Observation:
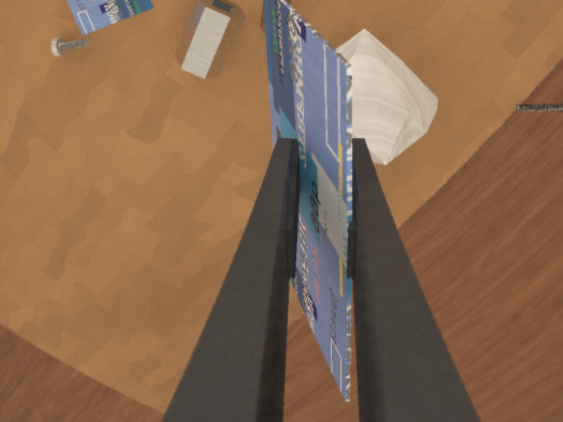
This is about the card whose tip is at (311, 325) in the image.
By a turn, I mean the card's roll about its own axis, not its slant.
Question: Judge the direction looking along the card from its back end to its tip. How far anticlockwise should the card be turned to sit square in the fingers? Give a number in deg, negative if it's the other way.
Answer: -19
